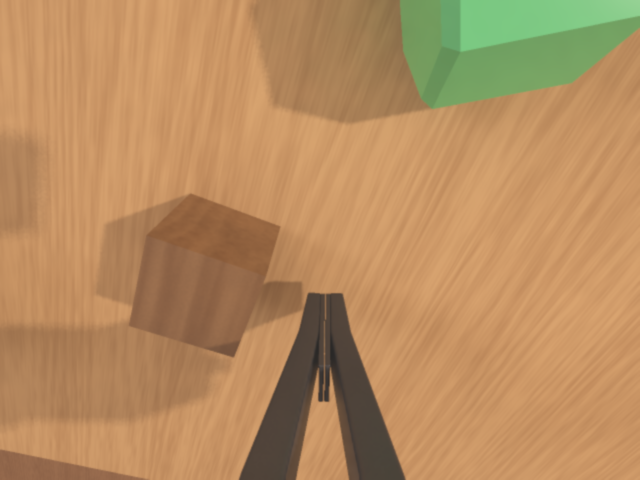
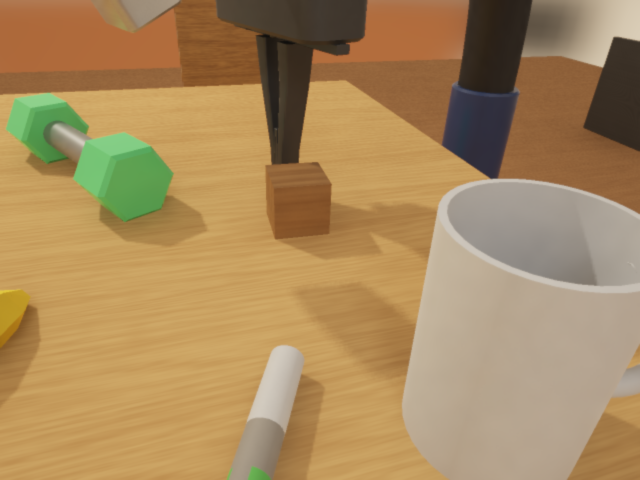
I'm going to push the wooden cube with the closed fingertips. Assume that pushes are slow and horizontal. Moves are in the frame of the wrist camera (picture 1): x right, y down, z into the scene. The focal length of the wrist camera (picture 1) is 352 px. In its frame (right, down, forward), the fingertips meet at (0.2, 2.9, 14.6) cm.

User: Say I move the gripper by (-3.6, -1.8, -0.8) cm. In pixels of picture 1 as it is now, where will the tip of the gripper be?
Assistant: (233, 266)

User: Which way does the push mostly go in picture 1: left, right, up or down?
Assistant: left

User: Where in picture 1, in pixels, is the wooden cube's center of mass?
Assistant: (211, 271)

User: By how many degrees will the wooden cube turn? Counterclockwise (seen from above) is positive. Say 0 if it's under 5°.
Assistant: 23
